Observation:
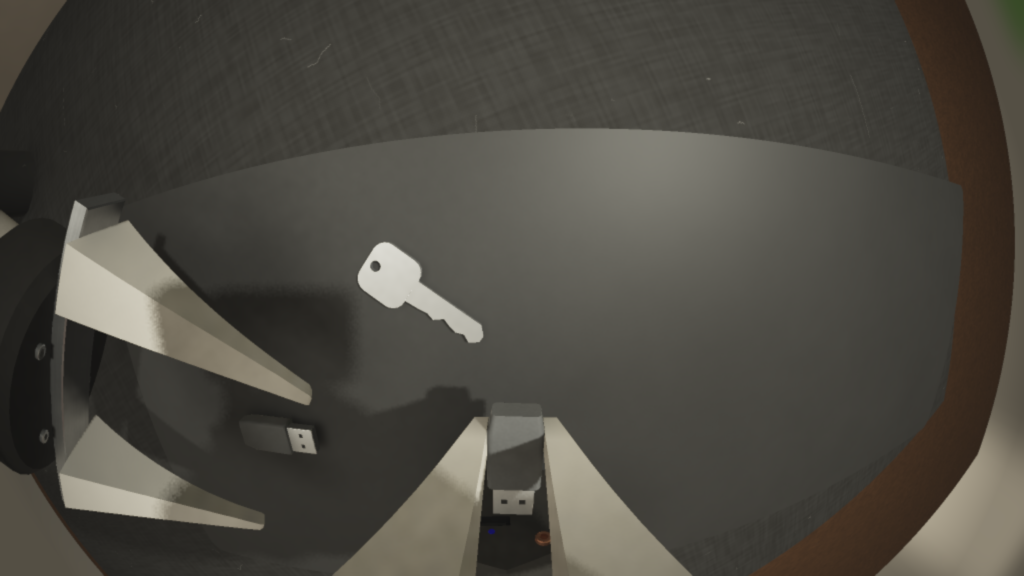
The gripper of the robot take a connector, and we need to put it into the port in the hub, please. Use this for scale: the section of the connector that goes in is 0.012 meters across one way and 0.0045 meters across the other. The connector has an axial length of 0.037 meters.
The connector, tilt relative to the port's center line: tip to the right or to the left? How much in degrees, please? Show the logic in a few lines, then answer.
Tip at x=512, y=509
30 mm back along its center line: x=515, y=432
If it were straight, that would be at x=513, y=431
The difference has a component of 2.6 px to the right
At about 3.72 px/mm, that's 2.6 / 3.72 = 0.7 mm
Its rear end leans asin(0.7 / 30) = 1° that way, so its tip points to the left
Final answer: Left, 1°

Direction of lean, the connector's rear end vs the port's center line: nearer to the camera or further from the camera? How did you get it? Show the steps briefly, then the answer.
Tip at x=512, y=509
30 mm back along its center line: x=515, y=432
If it were straight, that would be at x=513, y=431
The difference has a component of 1.7 px nearer to the camera
At about 1.96 px/mm, that's 1.7 / 1.96 = 0.9 mm
Its rear end leans asin(0.9 / 30) = 2° that way, so its tip points further from the camera
Final answer: Nearer

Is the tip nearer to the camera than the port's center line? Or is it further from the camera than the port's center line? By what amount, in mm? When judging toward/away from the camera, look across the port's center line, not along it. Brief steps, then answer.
Tip at x=512, y=509, port at x=491, y=521
Gap along the axis ≈ 10.1 mm
Pushed straight in, it lands at x=512, y=530
Its miss has a component of 9.9 px nearer to the camera
Scale that way ≈ 2.09 px/mm
Offset = 9.9 / 2.09 = 4.7 mm
Final answer: Nearer, 4.7 mm
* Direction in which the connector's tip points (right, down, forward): [-0.03, 0.98, 0.22]
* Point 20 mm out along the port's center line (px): x=489, y=476
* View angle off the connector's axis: 44°
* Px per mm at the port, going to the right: 3.0
